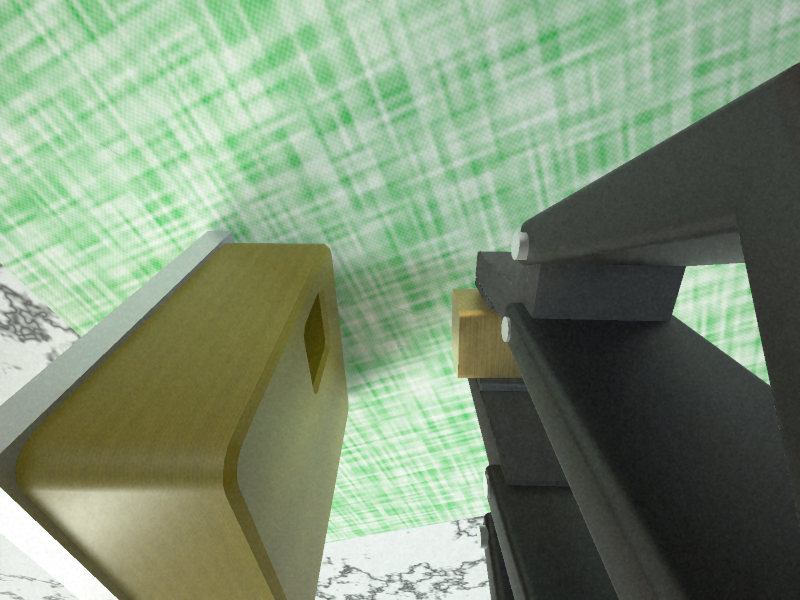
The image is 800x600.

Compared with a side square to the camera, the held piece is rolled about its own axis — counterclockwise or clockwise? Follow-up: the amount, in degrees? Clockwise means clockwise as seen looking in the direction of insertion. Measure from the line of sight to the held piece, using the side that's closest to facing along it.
25 deg counterclockwise
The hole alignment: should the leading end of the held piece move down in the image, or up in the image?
Down
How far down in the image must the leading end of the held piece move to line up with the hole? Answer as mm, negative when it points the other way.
+2.6
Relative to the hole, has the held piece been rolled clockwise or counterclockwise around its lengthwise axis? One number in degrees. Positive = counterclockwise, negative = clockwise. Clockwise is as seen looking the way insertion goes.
-13
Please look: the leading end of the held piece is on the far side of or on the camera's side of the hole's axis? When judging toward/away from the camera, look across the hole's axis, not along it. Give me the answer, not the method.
Far side
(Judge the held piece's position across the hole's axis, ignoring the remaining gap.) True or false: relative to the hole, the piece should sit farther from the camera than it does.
False
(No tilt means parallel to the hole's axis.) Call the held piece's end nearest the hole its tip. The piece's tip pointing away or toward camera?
away
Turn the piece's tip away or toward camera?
toward
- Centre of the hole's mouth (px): [319, 338]
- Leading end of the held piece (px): [454, 331]
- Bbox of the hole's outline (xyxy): [304, 287, 329, 393]
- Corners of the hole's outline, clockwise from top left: [322, 287], [329, 343], [315, 393], [304, 332]
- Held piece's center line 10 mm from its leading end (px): [489, 331]
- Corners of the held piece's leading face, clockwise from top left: [452, 287], [459, 312], [457, 381], [451, 346]
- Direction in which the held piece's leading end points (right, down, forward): [-1.00, 0.02, 0.05]
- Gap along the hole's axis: 39.5 mm
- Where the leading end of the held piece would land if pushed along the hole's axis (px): [322, 329]
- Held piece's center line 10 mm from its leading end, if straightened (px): [488, 332]
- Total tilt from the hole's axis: 2 deg
